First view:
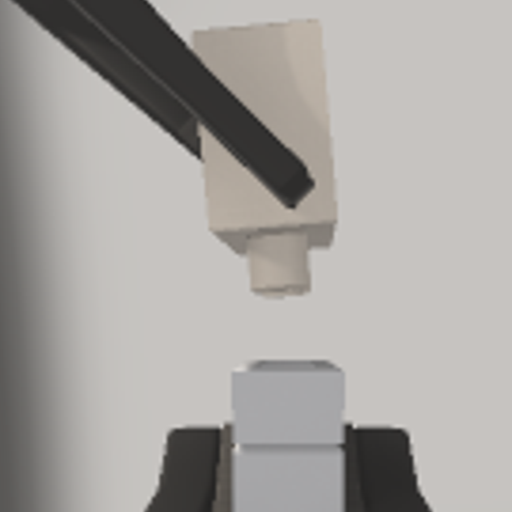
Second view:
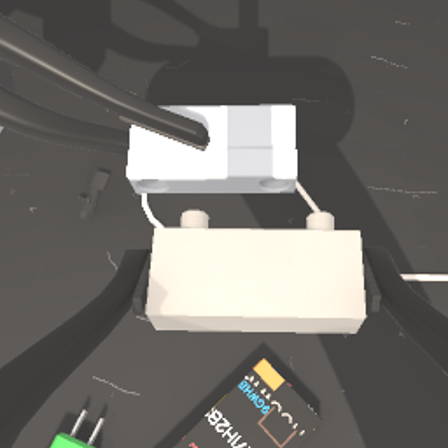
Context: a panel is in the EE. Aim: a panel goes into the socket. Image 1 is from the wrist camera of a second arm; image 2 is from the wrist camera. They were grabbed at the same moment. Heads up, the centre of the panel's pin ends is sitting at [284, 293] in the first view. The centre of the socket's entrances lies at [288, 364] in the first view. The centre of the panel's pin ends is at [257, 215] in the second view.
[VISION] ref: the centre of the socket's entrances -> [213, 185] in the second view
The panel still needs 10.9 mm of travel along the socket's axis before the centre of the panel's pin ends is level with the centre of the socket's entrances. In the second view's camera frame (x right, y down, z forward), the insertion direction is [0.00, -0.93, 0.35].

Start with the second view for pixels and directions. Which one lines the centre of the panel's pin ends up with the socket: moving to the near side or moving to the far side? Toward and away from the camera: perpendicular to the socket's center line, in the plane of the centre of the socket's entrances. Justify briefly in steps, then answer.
The second view: leading end at [257, 215], socket at [213, 185]
The first view: leading end at [284, 293], socket at [288, 364]
Let g be the gap along the axis, d the offset away from the second view's camera, and s the offset to the right in the second view
s ≈ 14.4 mm
In the second view it looks 9.2 mm out along the axis: 0.92 g + 0.4 d - 0.02 s = 9.2
In the first view it looks -0.6 mm across the axis (right is positive): 1.0 d + 0.06 s = -0.6
Solving: g = 10.9 mm, d = -1.5 mm
Final answer: far side
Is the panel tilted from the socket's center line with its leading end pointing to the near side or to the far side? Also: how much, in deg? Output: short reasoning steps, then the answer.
If it were straight, the panel would be seen about 70° from end-on
It's seen about 64° from end-on
Its tail end leans 70 - 64 = 6° to the near side, so its leading end points to the far side
Final answer: far side, 6 deg
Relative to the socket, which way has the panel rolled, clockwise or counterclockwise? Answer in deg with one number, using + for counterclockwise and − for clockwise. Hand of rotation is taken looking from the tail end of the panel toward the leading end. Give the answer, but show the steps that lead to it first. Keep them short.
Across its leading end, its midline runs from [182, 214] to [333, 216]
Matched to the socket, that would run from [182, 215] to [333, 216]
So it's rolled about 1° clockwise
Final answer: -1
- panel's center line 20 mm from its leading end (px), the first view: [273, 167]
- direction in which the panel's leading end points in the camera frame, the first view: [0.09, 0.99, 0.05]
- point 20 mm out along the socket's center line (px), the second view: [211, 243]
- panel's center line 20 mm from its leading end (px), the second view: [256, 275]
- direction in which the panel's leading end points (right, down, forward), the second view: [0.02, -0.90, 0.44]
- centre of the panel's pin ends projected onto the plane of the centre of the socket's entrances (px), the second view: [257, 184]
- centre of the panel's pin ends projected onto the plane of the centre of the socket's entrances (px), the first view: [284, 362]
